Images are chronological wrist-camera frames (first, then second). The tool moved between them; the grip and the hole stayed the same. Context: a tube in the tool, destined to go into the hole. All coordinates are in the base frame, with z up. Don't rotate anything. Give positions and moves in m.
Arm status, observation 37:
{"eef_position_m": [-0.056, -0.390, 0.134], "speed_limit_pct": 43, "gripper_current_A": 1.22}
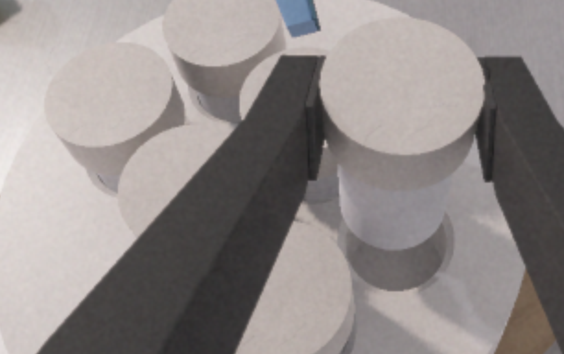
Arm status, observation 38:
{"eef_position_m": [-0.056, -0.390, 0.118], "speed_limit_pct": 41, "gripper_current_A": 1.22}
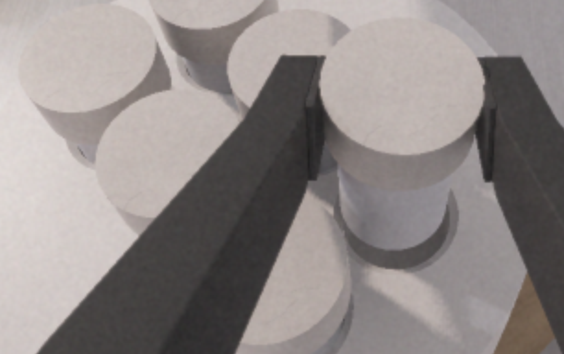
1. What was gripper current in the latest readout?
1.22 A
